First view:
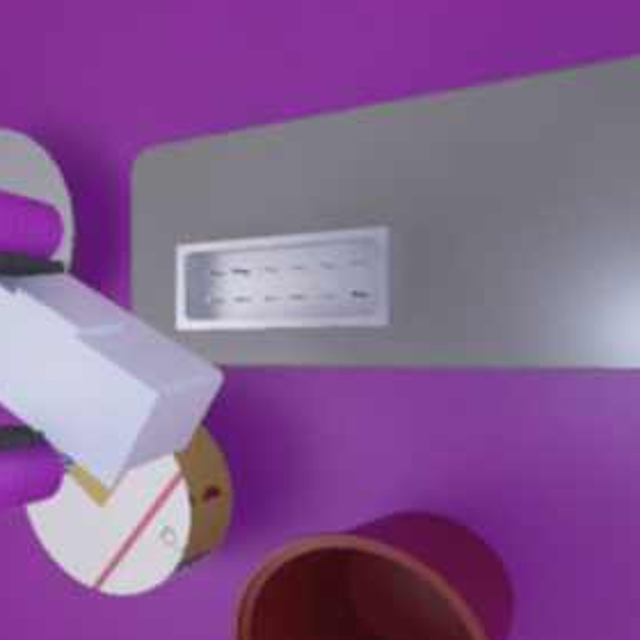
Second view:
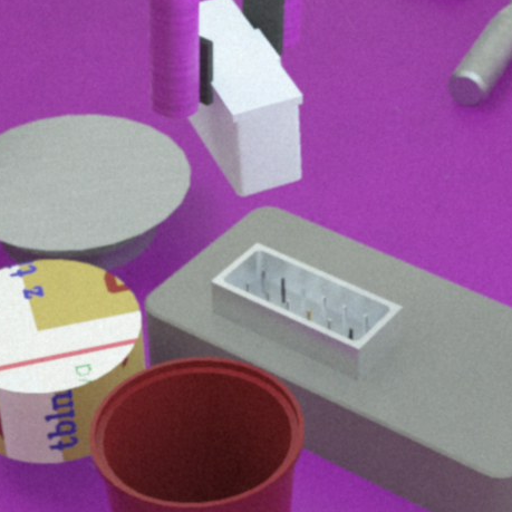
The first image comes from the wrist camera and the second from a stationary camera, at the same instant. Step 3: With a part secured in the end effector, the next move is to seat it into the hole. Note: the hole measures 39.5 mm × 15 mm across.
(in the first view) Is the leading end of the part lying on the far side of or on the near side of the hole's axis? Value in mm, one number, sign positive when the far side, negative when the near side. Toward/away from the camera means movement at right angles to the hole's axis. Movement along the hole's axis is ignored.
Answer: 8

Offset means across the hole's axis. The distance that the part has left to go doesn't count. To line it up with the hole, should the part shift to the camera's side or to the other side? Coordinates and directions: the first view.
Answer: the camera's side

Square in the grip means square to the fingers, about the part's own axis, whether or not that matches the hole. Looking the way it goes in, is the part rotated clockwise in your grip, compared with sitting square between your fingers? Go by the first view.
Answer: Yes

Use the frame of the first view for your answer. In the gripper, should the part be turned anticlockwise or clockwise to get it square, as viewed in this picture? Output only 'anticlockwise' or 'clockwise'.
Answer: anticlockwise

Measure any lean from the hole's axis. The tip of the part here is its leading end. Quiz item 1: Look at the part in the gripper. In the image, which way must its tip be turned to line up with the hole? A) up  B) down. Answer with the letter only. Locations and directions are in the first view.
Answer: B

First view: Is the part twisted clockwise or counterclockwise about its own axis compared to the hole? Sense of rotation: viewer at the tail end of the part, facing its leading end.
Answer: clockwise

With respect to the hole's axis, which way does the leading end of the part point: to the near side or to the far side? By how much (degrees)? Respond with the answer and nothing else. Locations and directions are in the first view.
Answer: 1° to the far side
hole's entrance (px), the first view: (273, 282)
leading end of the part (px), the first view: (106, 348)
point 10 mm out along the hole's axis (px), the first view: (253, 279)
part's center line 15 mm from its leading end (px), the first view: (53, 356)
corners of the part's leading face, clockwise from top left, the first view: (37, 254), (226, 373), (183, 453), (7, 327)
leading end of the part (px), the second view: (237, 137)
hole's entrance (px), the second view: (306, 294)
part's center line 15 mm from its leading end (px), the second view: (232, 81)
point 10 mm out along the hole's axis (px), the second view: (305, 261)
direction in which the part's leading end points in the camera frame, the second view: [0.00, 0.75, 0.66]
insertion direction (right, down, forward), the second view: [-0.03, 0.79, 0.61]
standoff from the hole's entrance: 49 mm
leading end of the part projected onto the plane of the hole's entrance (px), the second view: (243, 308)
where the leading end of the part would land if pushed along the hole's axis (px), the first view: (231, 344)
